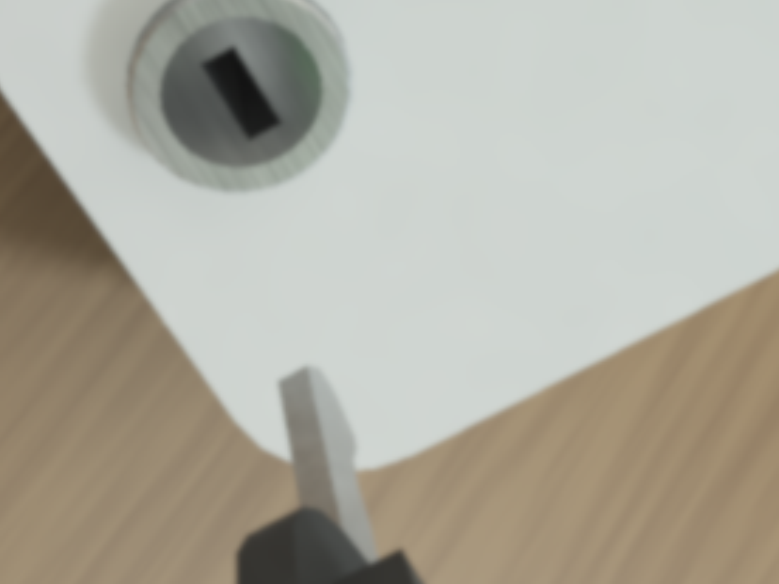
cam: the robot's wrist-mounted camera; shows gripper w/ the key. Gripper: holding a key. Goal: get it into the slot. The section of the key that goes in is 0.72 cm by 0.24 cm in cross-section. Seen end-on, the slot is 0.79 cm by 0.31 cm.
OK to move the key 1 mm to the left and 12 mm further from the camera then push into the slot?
Not yet. That move goes the wrong way. Shift the key 1 mm to the left and 12 mm nearer to the camera. Then slide it straight in.

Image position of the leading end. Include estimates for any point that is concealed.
(311, 385)

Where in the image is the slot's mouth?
(241, 93)

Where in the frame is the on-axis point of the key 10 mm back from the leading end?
(330, 470)

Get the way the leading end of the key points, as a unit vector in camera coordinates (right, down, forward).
[-0.11, -0.46, 0.88]

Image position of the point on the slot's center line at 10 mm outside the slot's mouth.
(252, 145)

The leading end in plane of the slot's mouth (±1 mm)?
no

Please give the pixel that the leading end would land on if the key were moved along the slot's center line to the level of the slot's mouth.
(276, 220)

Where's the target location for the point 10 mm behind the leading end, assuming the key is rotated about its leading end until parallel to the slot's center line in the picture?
(330, 470)

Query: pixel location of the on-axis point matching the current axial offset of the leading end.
(271, 241)
